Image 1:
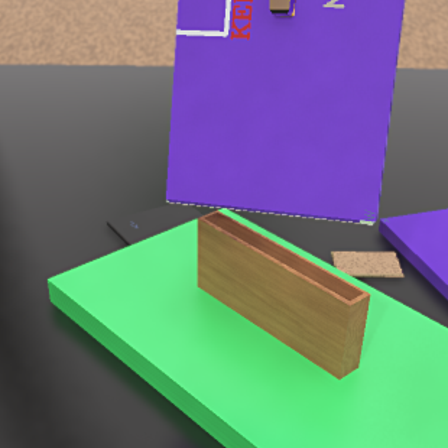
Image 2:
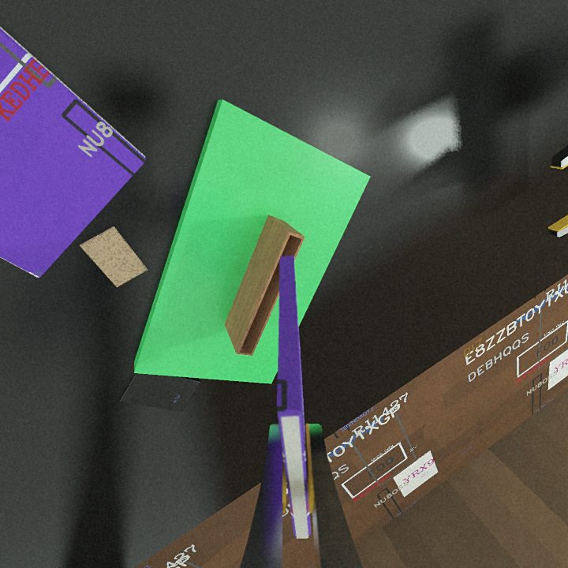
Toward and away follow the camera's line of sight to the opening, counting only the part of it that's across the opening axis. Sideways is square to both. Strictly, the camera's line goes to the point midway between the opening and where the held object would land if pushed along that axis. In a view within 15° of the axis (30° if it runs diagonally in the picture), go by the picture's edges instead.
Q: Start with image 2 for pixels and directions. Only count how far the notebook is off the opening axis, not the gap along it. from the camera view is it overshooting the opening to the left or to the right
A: to the right

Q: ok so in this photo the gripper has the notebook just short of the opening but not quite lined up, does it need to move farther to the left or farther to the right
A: farther to the left

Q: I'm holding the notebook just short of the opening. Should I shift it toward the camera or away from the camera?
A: I should shift it toward the camera.

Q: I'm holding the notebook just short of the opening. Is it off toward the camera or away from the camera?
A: It's off away from the camera.

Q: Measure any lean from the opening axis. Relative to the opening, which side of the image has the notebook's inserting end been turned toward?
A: Right

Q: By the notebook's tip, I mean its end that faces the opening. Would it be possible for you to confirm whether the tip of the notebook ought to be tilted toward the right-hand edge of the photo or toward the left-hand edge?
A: It ought to be tilted toward the left-hand edge.

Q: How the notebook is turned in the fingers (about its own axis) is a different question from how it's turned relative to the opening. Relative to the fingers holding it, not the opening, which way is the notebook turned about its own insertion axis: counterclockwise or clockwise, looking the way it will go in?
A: Counterclockwise

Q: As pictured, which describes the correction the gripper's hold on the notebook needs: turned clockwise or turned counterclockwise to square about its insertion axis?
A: It needs to be turned clockwise.

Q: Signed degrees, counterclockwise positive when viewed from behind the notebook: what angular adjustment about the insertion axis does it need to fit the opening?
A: -30

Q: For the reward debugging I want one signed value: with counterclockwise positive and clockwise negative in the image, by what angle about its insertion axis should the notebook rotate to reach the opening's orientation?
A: -30°

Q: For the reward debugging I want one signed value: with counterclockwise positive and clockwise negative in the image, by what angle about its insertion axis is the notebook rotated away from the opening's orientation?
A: 30°
